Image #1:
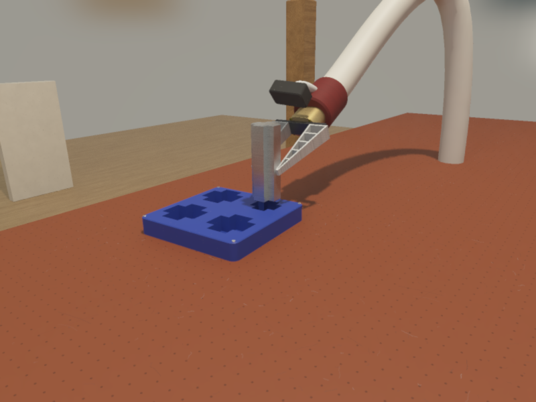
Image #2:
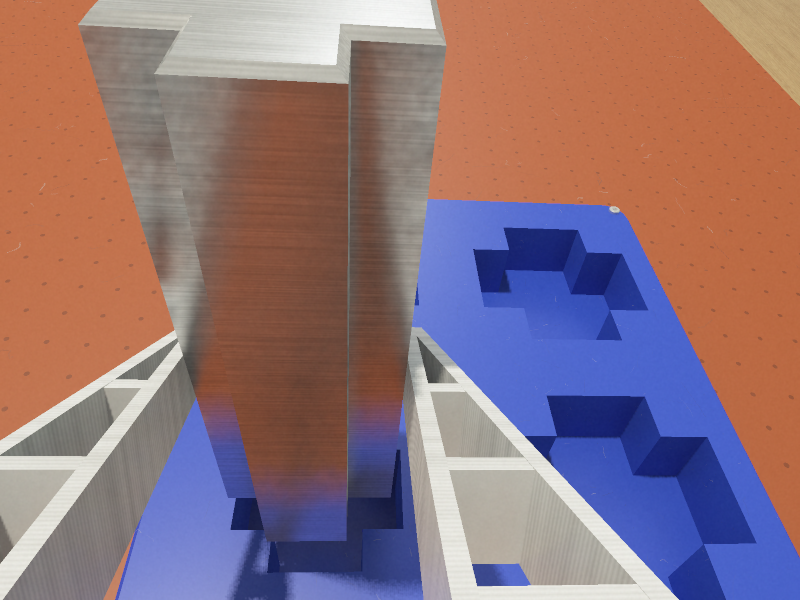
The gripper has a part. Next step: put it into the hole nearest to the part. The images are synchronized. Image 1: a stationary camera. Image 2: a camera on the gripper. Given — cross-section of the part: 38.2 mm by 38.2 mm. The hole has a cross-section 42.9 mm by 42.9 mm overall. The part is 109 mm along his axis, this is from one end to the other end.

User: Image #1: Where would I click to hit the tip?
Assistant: [266, 198]
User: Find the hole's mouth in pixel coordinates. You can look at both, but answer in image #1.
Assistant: [265, 205]
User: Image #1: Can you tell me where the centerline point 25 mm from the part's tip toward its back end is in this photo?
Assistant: [266, 182]
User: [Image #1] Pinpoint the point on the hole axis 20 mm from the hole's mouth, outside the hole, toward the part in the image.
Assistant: [265, 192]
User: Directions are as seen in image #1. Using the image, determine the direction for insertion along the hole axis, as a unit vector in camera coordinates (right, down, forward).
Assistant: [0.01, 0.95, 0.33]
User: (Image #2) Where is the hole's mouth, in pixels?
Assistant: [320, 487]
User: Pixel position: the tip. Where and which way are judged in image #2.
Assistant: [313, 465]
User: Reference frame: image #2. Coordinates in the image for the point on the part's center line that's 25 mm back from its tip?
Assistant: [308, 409]
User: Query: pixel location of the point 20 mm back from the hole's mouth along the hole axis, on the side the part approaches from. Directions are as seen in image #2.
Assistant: [318, 447]
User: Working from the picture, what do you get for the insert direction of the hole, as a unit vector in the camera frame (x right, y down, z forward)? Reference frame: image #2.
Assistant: [-0.07, 0.70, 0.71]
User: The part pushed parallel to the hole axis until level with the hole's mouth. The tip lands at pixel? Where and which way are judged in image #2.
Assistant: [314, 487]
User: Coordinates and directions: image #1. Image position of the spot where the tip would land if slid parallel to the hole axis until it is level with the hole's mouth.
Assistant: [266, 205]
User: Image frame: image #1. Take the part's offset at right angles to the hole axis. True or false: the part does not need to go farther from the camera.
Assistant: False
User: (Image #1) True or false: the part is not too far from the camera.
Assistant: True
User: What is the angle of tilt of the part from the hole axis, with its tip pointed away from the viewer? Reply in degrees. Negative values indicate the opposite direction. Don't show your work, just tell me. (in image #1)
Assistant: 0
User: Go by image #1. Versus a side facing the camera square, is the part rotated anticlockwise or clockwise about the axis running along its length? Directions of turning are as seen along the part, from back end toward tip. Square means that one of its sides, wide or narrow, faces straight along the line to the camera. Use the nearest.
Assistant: Clockwise
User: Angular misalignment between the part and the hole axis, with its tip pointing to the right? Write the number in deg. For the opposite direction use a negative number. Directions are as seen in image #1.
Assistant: 0
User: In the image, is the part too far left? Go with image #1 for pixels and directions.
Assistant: No
